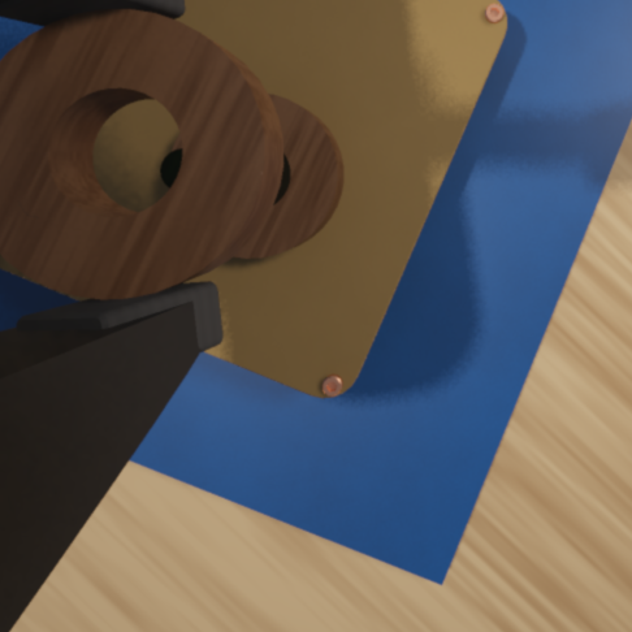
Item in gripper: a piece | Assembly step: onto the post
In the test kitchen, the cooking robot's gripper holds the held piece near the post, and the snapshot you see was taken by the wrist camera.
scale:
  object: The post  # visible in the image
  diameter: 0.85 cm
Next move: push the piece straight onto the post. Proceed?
Yes. It's lined up and straight, so push it straight on.
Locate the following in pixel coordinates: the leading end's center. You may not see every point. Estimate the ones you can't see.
(152, 156)
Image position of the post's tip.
(182, 170)
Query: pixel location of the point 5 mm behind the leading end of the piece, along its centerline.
(132, 153)
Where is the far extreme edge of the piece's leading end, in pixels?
(17, 144)
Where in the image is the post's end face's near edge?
(205, 172)
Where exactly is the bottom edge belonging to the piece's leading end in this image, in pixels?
(136, 286)
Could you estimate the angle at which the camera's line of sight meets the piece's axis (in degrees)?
33 degrees
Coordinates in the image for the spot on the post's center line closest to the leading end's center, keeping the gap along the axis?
(147, 167)
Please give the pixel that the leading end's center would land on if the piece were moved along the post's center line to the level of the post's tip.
(187, 159)
